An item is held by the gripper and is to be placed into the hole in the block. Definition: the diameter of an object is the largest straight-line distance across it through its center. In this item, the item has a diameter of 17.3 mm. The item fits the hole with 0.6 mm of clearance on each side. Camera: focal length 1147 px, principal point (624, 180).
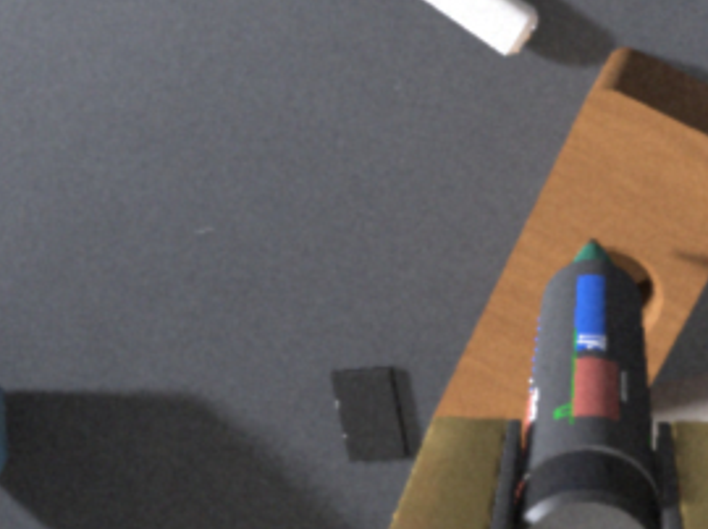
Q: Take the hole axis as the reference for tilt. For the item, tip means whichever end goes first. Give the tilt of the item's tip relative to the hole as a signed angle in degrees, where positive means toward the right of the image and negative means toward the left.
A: -5.7°

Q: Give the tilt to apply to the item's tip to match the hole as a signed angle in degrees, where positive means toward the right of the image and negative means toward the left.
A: +5.7°

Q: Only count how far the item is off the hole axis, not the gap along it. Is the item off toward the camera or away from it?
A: toward

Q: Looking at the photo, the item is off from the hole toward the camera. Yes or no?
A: Yes
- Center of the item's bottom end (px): (593, 241)
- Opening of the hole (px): (610, 296)
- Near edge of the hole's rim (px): (622, 256)
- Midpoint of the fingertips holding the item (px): (588, 464)
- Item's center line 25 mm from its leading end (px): (592, 289)
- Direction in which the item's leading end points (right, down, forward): [-0.02, -0.29, 0.96]
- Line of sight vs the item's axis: 19.7 degrees
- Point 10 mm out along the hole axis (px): (605, 314)
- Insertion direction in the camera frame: [0.08, -0.28, 0.96]
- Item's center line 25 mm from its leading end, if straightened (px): (578, 287)
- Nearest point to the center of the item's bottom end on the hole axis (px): (606, 311)
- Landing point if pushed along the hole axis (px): (597, 228)
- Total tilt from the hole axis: 5.8 degrees
